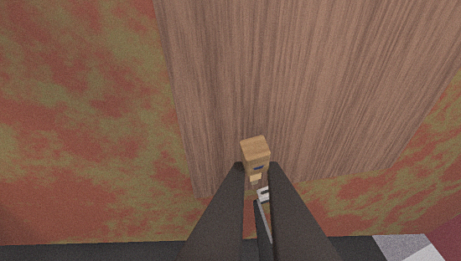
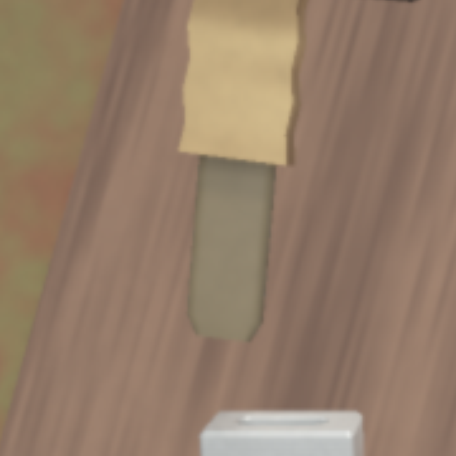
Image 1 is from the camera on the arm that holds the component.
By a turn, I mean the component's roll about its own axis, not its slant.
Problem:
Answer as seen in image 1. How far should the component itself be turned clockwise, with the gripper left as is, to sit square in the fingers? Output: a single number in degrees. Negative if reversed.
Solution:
18
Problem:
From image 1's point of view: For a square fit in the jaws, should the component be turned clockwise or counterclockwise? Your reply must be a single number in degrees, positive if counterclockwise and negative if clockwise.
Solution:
-18
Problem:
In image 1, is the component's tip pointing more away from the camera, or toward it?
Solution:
Away
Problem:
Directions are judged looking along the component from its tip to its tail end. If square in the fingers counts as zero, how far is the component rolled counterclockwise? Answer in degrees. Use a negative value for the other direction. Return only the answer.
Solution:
-18
